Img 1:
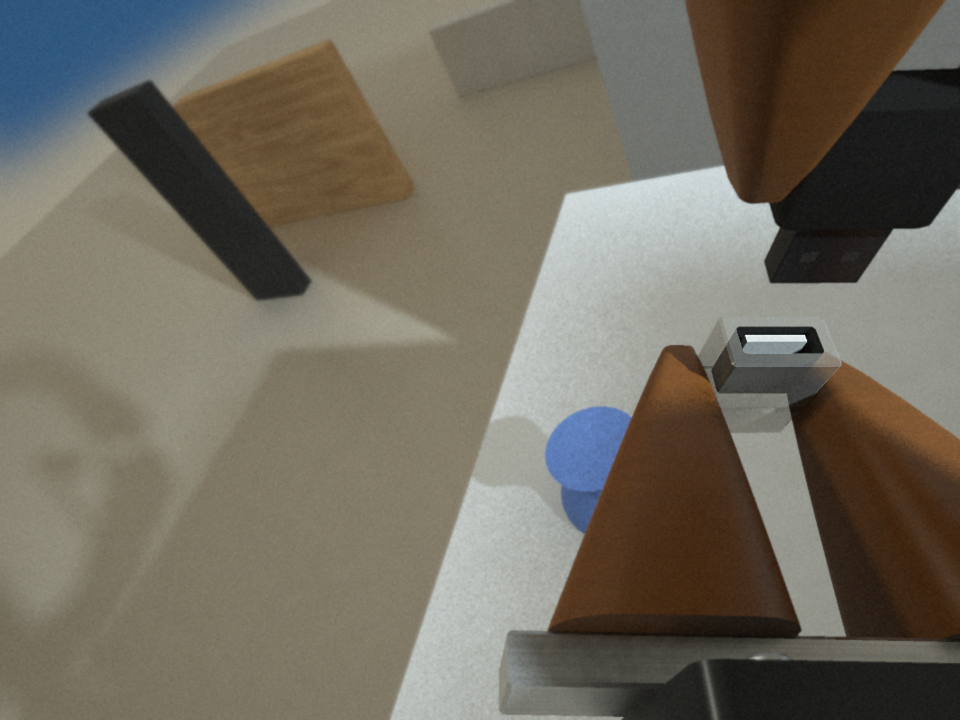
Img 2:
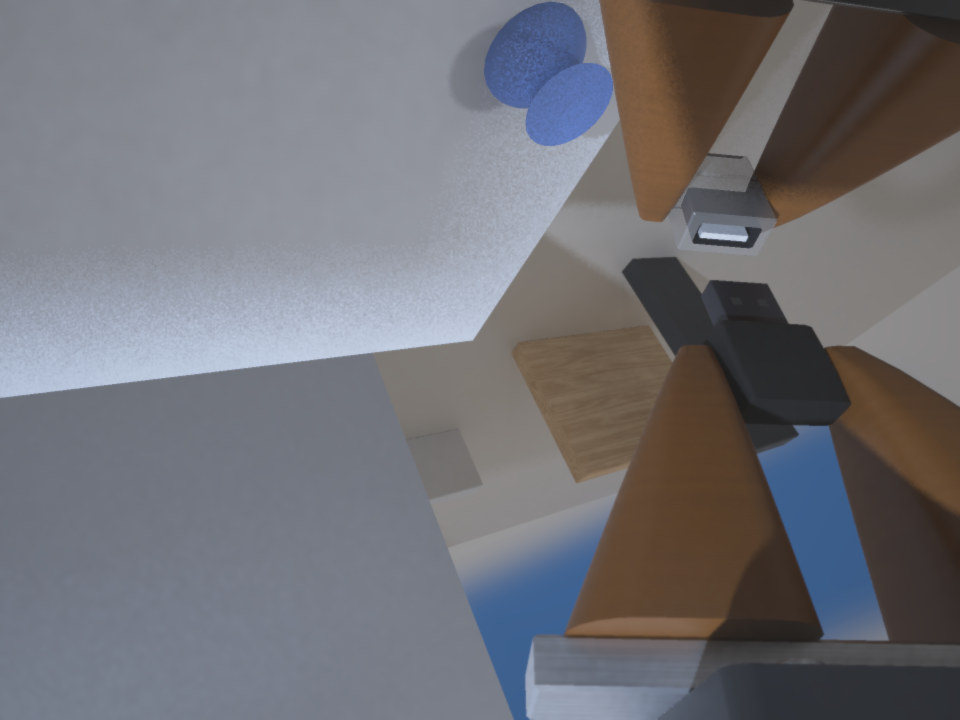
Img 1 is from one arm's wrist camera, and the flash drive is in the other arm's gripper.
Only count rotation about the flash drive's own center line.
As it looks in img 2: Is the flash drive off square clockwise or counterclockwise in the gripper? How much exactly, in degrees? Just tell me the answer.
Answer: 10° clockwise
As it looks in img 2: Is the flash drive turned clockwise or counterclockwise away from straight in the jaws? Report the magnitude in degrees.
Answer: 10° clockwise
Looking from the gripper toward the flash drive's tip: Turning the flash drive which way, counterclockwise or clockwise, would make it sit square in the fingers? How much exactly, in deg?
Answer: 10° counterclockwise
